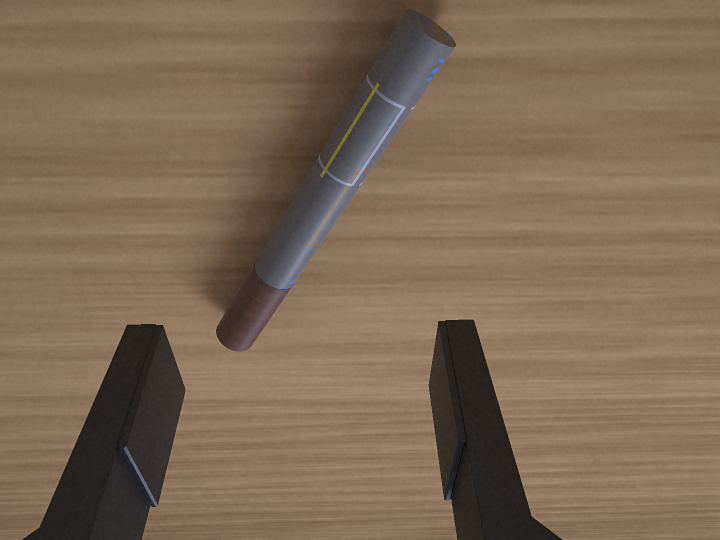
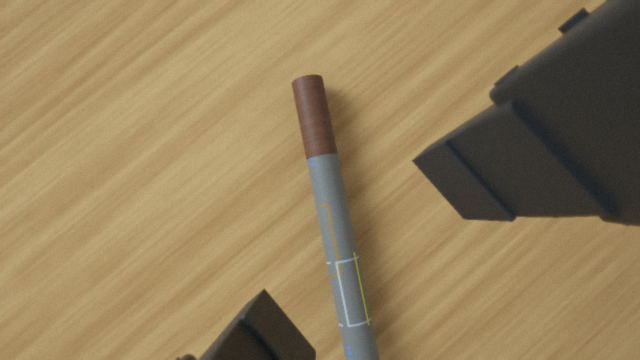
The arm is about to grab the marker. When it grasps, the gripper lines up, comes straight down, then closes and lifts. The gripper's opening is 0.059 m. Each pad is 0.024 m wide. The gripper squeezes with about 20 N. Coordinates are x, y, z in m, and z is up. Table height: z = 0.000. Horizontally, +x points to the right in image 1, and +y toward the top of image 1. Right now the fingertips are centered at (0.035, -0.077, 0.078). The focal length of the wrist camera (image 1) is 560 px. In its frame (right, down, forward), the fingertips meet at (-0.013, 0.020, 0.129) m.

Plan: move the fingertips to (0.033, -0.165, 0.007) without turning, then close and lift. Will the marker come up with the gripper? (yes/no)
no

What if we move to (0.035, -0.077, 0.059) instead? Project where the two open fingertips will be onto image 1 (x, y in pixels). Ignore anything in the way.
(191, 300) and (424, 297)

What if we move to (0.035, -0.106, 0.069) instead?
(206, 401) and (419, 397)

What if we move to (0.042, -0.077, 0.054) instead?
(222, 286) and (448, 283)
